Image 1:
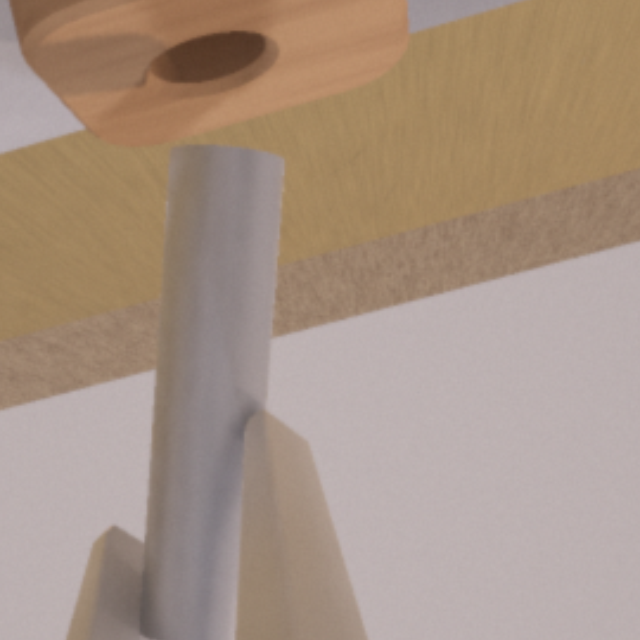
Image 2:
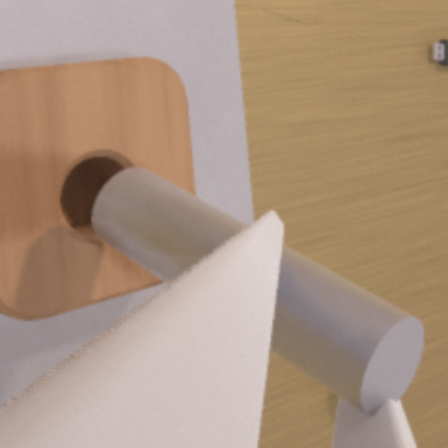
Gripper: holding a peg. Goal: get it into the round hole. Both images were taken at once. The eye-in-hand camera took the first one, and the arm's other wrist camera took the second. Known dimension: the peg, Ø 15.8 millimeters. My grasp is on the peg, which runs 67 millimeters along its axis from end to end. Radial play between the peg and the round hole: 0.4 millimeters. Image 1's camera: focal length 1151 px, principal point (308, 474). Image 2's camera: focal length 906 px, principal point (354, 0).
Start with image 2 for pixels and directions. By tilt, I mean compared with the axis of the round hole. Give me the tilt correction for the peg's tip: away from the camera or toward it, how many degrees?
Away from the camera, 13.3°
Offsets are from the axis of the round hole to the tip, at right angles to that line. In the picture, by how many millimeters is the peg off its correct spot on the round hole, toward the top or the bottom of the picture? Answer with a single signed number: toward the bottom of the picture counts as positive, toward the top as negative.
+1 mm
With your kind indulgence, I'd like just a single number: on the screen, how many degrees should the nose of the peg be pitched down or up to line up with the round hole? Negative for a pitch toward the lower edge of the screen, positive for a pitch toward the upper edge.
-16.0°
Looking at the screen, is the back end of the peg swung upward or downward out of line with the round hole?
downward
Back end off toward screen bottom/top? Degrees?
Toward screen bottom, 16.0°
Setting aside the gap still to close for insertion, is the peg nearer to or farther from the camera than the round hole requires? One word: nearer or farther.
nearer
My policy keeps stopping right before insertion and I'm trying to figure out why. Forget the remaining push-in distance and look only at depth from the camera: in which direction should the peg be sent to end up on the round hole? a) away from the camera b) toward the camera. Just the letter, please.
a
